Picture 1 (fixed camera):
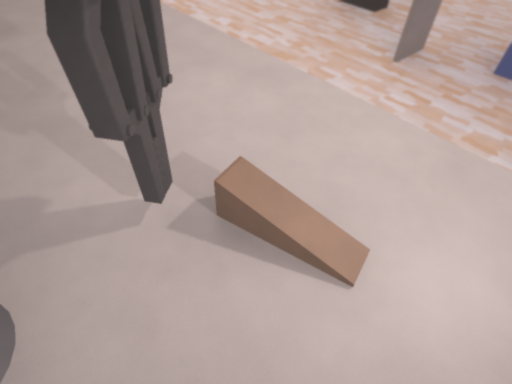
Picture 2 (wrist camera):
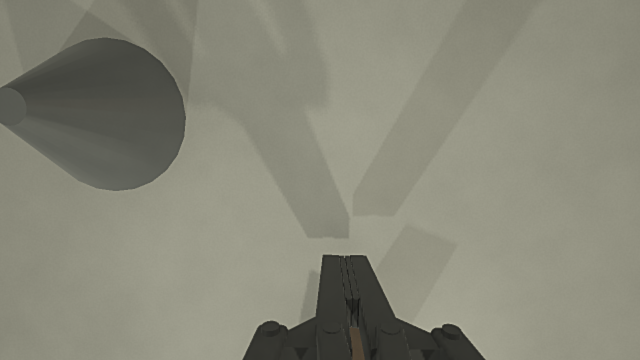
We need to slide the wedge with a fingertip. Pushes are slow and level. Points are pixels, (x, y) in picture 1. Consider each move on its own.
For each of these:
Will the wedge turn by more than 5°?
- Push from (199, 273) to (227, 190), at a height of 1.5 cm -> Yes.
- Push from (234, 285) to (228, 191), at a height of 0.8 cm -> Yes.
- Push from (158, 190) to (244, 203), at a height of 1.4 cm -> No.
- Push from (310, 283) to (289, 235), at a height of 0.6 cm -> Yes.
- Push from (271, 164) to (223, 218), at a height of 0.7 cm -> Yes.
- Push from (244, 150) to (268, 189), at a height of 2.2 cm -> Yes.
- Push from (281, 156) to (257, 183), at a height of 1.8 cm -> Yes.
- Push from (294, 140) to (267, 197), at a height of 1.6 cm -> Yes.
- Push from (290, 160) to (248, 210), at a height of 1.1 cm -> Yes.
